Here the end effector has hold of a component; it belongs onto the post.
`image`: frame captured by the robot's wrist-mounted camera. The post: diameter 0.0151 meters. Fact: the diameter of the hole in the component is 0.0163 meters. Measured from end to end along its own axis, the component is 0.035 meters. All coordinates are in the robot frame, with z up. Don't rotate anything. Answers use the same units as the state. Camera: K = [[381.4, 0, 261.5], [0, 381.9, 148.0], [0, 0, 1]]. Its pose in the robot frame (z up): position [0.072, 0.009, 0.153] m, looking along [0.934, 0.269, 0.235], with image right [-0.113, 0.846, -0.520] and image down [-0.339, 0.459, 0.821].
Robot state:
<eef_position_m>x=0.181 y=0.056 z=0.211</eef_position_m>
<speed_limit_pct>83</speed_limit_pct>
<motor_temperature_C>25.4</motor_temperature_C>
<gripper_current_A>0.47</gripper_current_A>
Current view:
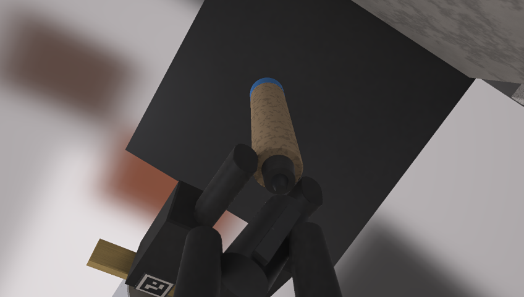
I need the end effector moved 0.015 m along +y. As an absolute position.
x=0.181 y=0.071 z=0.211

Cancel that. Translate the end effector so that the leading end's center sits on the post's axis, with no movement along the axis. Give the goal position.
x=0.181 y=0.054 z=0.210

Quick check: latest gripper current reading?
0.47 A
